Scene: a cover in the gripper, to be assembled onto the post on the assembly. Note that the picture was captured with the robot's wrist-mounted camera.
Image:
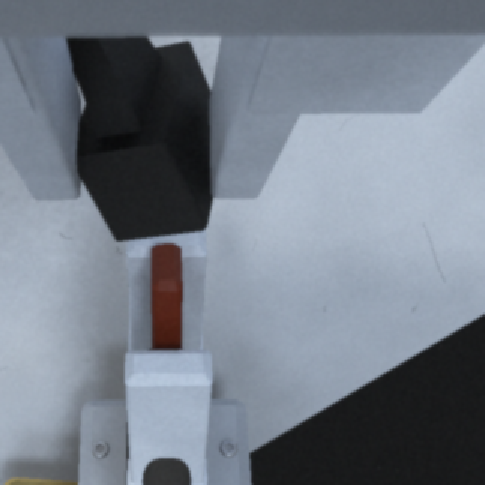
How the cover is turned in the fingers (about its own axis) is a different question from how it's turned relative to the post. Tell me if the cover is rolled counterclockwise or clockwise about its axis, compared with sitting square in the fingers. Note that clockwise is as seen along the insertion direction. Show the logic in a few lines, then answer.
Across its leading end, its midline runs from [129, 190] to [218, 177]
Square in the fingers, that would run from [128, 197] to [219, 170]
So it's rolled about 12° clockwise
So: Clockwise
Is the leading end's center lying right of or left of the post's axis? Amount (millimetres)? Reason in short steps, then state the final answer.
Leading end at [173, 183], post at [166, 261]
Gap along the axis ≈ 32.2 mm
Pushed straight on, it lands at [172, 339]
Its miss has a component of 6.0 px right
Scale that way ≈ 5.61 px/mm
Offset = 6.0 / 5.61 = 1.1 mm
So: 1.1 mm right
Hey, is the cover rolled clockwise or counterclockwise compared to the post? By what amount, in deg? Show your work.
Across its leading end, its midline runs from [129, 190] to [218, 177]
Matched to the post, that would run from [128, 197] to [219, 169]
So it's rolled about 13° clockwise
So: 13° clockwise
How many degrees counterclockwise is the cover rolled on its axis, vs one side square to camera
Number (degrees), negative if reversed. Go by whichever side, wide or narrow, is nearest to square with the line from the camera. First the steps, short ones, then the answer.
Across its leading end, its midline runs from [129, 190] to [218, 177]
Square to the camera, that would run from [129, 205] to [216, 162]
So it's rolled about 28° clockwise
So: -28
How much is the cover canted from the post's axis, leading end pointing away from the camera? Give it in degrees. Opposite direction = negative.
+6
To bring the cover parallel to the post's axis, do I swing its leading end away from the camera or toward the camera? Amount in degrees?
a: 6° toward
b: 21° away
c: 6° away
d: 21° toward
a
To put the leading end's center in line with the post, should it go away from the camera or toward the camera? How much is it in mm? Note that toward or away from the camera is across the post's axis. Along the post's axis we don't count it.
20.8 mm away
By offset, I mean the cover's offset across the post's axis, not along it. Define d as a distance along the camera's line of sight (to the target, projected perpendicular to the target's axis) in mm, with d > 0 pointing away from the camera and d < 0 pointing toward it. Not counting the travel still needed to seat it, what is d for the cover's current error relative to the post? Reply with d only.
-20.8
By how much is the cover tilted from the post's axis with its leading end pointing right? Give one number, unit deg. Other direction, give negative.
+21
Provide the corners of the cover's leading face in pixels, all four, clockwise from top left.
[143, 141], [229, 127], [207, 232], [113, 244]
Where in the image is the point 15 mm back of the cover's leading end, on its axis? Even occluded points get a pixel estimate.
[137, 109]
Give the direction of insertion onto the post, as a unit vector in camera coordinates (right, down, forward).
[0.00, 0.81, 0.58]
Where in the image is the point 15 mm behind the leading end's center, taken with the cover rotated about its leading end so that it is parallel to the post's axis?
[173, 98]
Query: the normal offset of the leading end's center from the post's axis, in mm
20.8
